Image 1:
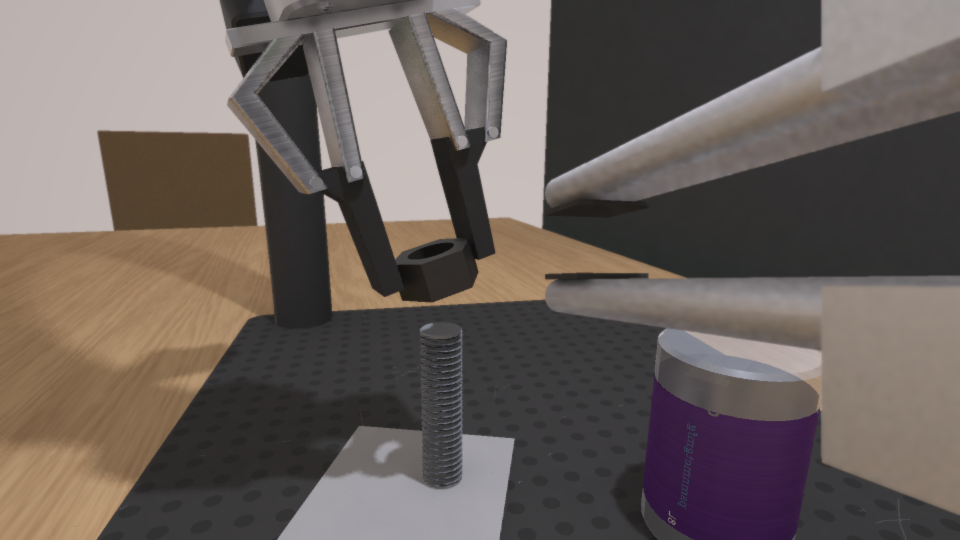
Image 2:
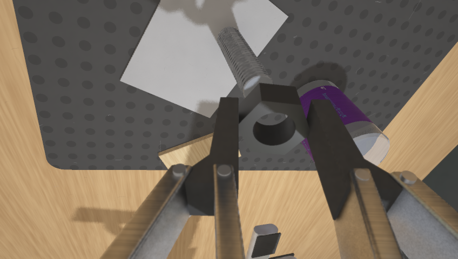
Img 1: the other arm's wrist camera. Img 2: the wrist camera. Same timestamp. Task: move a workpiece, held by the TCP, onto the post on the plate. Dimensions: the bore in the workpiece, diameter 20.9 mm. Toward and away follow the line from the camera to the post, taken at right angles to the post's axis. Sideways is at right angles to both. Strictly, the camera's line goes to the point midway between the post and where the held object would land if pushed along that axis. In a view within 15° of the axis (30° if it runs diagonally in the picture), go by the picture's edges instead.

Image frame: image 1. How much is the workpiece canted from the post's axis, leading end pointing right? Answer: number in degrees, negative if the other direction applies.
15

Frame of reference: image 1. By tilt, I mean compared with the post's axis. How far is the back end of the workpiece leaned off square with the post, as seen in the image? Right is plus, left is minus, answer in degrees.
-15°

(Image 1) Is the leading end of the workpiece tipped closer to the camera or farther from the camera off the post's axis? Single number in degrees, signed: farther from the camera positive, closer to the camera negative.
3

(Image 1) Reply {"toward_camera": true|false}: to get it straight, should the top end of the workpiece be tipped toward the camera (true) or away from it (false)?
{"toward_camera": false}
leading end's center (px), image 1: (441, 286)
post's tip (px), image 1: (441, 328)
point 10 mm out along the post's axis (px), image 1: (440, 307)
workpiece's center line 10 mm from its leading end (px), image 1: (435, 265)
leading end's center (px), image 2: (270, 110)
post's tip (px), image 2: (258, 89)
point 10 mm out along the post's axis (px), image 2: (264, 99)
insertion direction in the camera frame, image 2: [-0.22, -0.65, 0.73]
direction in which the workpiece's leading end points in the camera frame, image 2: [0.04, -0.63, 0.78]
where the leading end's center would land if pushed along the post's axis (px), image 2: (259, 90)
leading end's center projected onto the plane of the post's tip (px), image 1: (441, 328)
